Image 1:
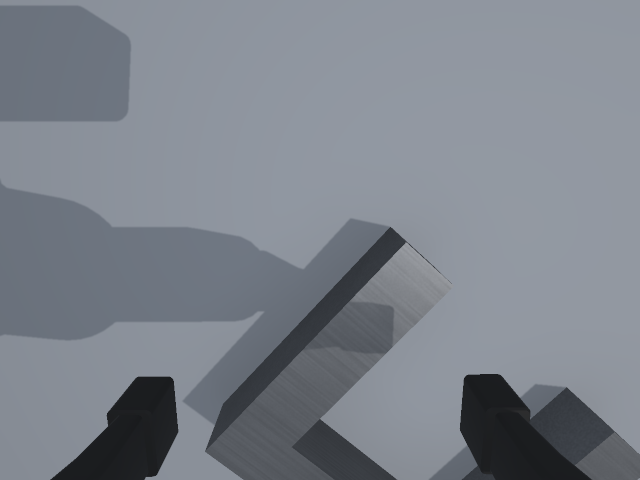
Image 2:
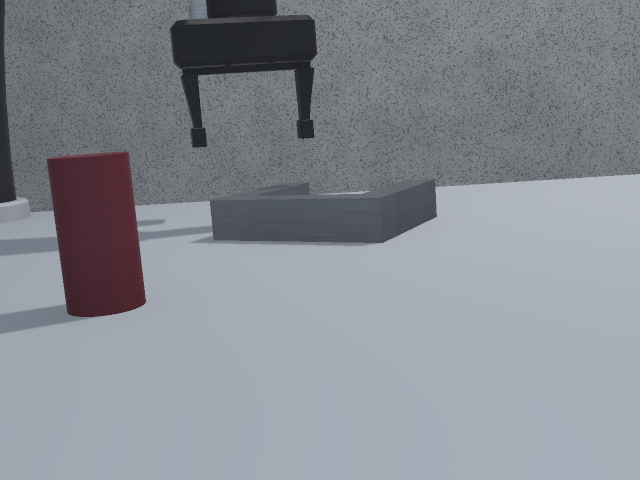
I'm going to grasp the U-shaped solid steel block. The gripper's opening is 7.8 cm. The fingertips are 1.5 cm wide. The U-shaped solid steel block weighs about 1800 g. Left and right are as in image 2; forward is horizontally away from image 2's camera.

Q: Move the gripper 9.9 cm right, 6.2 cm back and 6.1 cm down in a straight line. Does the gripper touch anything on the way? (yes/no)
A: yes
